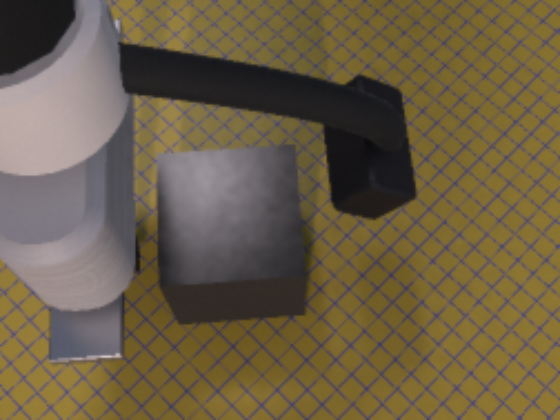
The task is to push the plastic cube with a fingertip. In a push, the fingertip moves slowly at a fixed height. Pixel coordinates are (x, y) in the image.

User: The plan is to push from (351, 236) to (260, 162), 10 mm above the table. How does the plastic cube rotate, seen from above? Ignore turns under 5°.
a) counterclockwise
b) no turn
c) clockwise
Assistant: a
